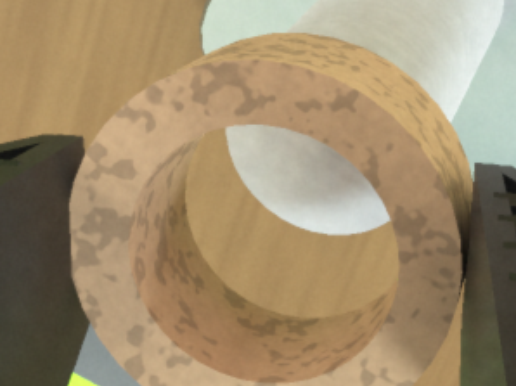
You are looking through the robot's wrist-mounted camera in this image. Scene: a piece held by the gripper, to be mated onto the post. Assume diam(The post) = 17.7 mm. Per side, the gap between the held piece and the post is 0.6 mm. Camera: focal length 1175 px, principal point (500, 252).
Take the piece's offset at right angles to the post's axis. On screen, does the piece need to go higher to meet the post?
Yes
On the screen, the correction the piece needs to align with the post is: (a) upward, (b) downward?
(a) upward
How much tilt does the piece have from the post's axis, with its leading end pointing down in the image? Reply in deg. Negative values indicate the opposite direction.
9
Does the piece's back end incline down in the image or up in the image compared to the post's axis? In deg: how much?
9° up
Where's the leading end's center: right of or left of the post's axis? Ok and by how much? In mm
0.6 mm right
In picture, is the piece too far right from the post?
Yes
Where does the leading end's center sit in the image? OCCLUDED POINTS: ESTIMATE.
(303, 207)
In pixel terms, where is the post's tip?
(325, 142)
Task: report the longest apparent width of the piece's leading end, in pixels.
352
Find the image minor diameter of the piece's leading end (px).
324
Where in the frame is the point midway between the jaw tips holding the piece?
(281, 233)
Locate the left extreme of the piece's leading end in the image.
(132, 200)
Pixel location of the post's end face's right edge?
(426, 148)
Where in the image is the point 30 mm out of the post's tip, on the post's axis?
(195, 324)
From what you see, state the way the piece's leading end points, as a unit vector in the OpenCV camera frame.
[0.06, -0.32, 0.94]
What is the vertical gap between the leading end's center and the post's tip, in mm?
9.2
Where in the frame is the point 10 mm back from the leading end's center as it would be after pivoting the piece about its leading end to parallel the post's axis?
(262, 267)
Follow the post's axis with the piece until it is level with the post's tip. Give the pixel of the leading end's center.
(334, 160)
